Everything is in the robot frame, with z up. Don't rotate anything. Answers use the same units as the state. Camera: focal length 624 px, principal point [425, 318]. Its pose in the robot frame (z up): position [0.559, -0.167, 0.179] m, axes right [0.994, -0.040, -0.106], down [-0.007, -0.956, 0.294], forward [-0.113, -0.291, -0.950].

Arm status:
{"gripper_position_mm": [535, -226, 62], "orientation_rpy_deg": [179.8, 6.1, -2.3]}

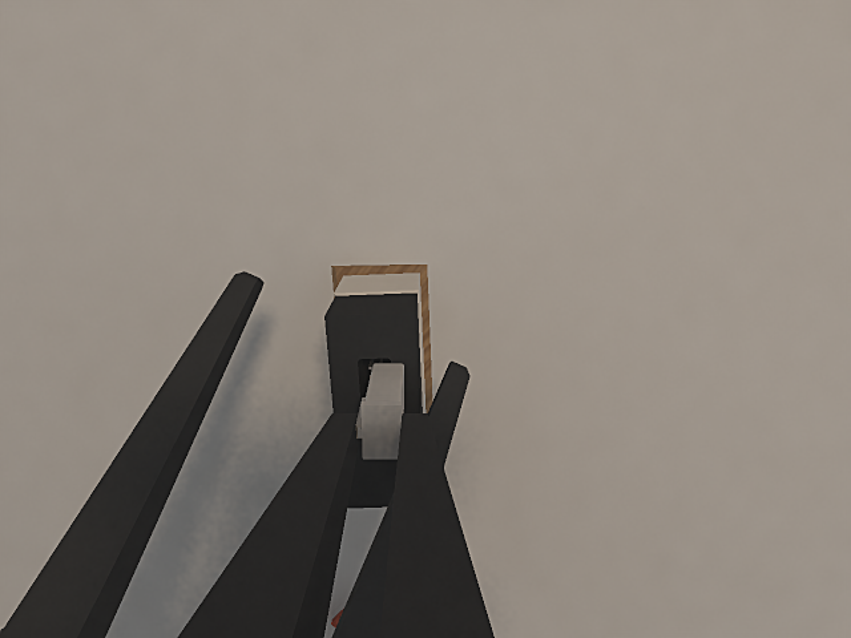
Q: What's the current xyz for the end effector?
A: [535, -226, 62]
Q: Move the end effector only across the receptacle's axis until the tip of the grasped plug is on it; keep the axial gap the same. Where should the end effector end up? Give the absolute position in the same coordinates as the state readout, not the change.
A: [532, -225, 62]
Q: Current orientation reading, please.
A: [179.8, 6.1, -2.3]
